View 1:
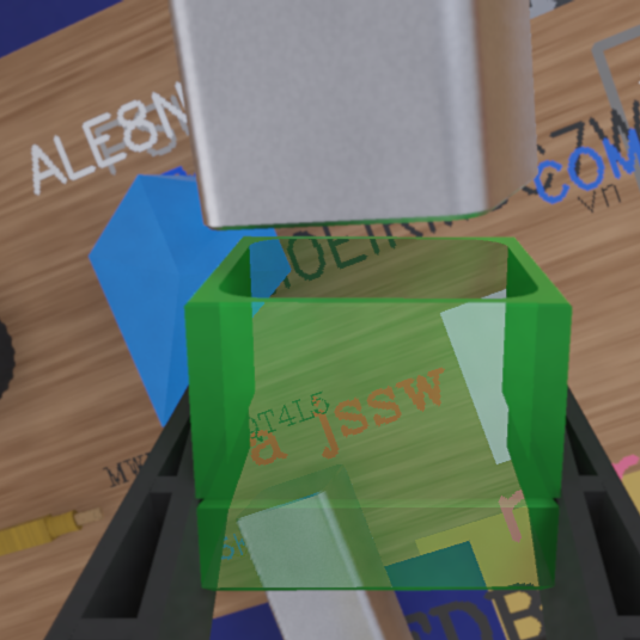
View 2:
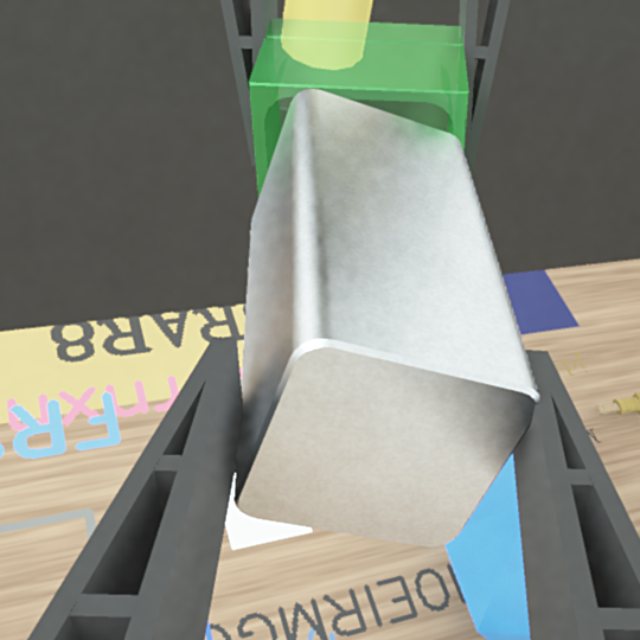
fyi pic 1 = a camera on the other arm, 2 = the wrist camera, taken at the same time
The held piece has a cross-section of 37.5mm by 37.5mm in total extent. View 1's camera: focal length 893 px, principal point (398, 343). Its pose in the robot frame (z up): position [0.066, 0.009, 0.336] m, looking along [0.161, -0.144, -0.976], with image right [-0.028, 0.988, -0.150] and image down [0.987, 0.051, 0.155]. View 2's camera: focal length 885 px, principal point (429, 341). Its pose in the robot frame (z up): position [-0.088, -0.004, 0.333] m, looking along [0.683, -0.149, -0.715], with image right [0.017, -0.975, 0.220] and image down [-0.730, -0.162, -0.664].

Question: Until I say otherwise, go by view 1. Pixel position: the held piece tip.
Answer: (382, 201)
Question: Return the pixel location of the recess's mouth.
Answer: (379, 264)
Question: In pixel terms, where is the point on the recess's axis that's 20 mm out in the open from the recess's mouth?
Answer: (379, 121)
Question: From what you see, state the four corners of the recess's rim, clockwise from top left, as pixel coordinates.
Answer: (254, 238), (502, 239), (547, 298), (209, 297)
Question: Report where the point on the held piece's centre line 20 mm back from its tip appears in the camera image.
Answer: (366, 47)
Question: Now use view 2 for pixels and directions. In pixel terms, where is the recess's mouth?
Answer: (359, 184)
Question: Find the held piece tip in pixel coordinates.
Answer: (355, 187)
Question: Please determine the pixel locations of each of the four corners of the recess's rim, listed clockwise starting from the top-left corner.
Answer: (262, 95), (455, 103), (444, 262), (274, 257)
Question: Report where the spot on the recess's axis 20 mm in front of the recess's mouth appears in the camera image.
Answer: (354, 232)
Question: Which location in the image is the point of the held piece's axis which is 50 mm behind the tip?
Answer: (371, 333)
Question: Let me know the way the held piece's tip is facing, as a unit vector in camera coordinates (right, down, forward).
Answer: [-0.12, -0.64, 0.76]
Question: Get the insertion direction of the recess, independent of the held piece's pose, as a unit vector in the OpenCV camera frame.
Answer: [-0.01, -0.64, 0.77]
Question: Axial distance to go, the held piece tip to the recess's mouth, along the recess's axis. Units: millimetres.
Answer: 10 mm
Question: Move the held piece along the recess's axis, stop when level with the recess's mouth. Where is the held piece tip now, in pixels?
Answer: (357, 165)
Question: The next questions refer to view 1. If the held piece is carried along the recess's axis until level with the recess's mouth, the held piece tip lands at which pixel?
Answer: (382, 271)
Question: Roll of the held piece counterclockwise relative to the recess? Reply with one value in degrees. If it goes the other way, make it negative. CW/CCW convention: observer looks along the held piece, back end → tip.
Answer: -20
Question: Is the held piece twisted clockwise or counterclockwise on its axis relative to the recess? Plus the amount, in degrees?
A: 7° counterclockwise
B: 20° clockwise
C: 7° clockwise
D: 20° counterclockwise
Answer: B
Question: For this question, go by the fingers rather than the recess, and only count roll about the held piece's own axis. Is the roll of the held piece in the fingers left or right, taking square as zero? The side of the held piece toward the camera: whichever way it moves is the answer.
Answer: left
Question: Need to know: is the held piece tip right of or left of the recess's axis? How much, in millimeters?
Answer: 0 mm
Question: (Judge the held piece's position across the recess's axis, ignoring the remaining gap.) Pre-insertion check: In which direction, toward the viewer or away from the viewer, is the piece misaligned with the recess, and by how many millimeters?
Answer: Toward the viewer, 5 mm
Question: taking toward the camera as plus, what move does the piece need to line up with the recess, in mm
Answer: -5 mm
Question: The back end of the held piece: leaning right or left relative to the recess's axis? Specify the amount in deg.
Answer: left, 6°
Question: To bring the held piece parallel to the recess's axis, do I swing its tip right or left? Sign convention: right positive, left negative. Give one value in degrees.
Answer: -6
